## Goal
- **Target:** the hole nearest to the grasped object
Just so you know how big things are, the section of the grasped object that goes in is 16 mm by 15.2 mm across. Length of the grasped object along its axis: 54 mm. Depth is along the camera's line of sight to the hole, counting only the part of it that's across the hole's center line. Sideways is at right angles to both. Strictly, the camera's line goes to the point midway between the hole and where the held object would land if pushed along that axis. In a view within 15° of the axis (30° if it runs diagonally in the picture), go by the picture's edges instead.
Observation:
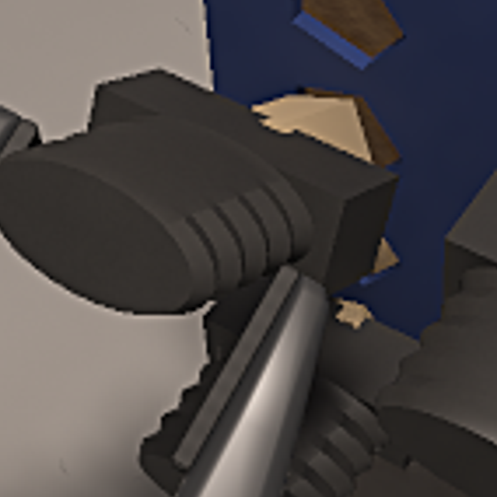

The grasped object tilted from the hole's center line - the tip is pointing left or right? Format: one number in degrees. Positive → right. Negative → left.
+15
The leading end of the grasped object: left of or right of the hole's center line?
Left
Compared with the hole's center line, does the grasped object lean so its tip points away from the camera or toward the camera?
Away
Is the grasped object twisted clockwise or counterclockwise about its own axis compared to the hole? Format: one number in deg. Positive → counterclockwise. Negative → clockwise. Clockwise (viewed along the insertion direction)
+1
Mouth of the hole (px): (344, 134)
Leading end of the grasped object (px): (325, 144)
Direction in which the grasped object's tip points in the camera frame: [0.50, -0.20, 0.84]
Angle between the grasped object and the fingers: 51 degrees
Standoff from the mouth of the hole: 4.9 mm
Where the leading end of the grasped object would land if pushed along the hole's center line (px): (343, 122)
